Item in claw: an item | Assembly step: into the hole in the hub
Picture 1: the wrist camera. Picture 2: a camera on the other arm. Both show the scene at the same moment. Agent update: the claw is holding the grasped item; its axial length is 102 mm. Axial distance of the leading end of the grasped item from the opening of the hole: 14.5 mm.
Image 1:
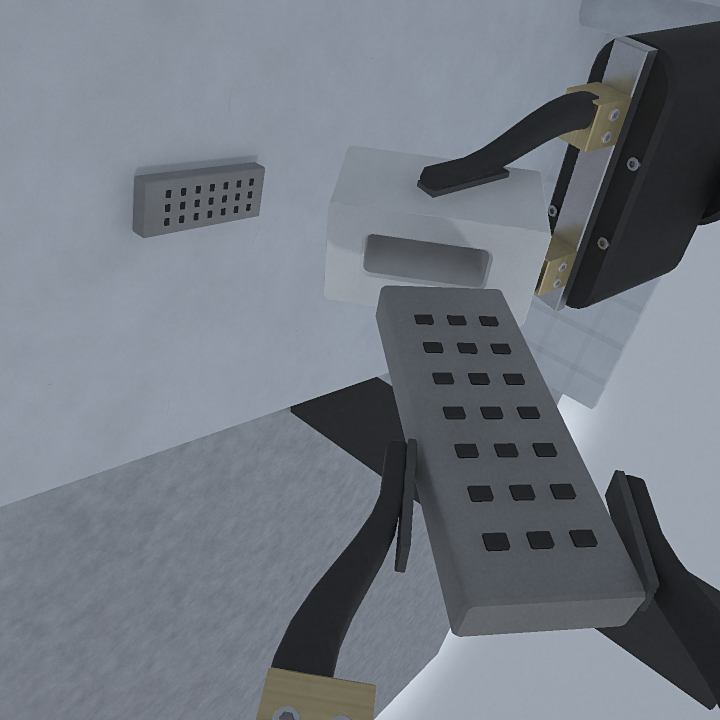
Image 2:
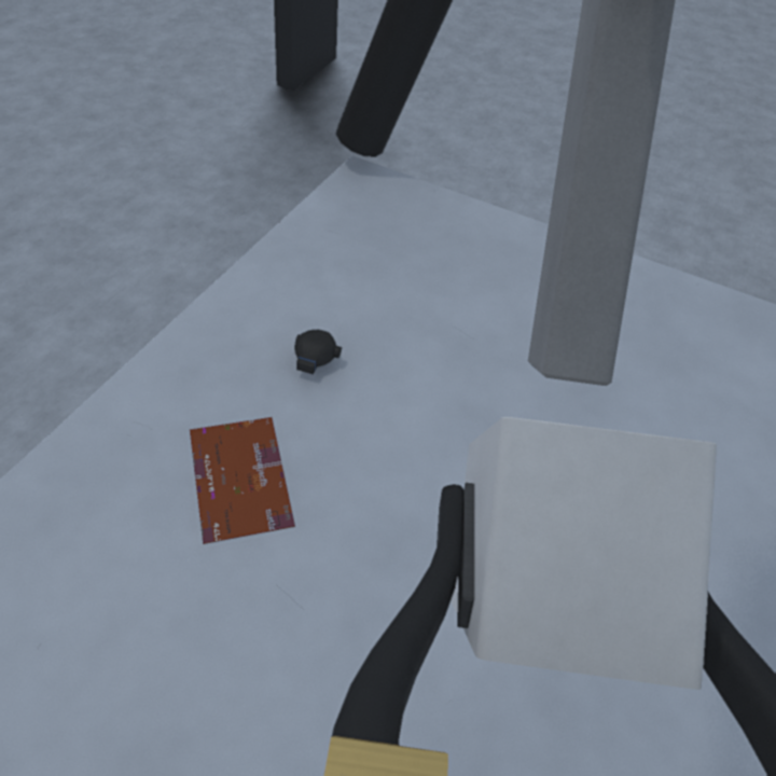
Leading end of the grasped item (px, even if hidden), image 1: [438, 303]
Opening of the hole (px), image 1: [424, 263]
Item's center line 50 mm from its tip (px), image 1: [481, 422]
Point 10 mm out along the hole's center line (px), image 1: [422, 281]
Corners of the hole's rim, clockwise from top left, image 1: [365, 234], [491, 252], [481, 290], [361, 272]
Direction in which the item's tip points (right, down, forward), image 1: [-0.13, -0.67, 0.73]
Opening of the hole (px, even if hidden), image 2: [572, 445]
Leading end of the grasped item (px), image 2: [564, 374]
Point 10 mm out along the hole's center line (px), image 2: [576, 400]
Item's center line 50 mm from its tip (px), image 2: [602, 136]
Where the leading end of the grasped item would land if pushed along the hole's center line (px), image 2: [558, 440]
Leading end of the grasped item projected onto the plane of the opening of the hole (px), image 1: [440, 276]
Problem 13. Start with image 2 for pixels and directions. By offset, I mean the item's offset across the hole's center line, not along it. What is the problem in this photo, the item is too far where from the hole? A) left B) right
A
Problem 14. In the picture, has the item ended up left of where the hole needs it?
Yes
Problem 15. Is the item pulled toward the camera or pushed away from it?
pulled
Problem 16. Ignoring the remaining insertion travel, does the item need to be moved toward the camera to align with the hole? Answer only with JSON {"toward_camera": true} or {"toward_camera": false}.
{"toward_camera": false}
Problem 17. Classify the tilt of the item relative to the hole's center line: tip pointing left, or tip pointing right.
Left
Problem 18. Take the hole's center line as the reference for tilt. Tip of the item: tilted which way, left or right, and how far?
4° to the left
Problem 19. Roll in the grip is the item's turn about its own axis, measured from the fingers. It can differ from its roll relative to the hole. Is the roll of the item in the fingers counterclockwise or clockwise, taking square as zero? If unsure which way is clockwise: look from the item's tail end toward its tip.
Clockwise
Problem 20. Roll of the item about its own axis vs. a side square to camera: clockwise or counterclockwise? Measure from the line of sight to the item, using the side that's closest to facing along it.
Counterclockwise
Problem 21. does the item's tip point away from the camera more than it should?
yes
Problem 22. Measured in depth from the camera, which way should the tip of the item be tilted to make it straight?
Toward the camera
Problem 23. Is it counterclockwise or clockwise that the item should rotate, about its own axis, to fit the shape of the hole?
Counterclockwise
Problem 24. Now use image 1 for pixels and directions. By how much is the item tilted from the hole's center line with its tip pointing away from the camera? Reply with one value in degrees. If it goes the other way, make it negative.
-1
